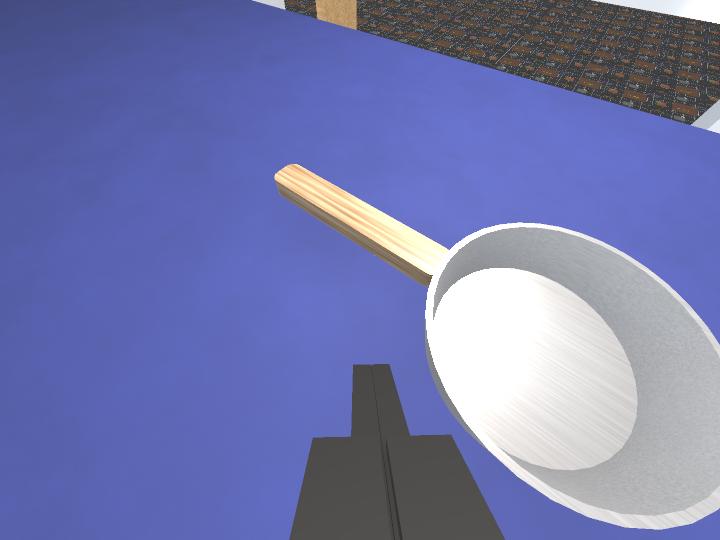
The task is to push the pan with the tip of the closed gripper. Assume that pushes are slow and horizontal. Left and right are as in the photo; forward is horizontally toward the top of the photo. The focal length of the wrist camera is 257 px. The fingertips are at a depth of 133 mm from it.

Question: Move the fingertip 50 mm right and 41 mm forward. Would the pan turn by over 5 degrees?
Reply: Yes

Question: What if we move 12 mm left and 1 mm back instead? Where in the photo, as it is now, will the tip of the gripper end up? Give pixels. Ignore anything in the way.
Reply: (348, 378)
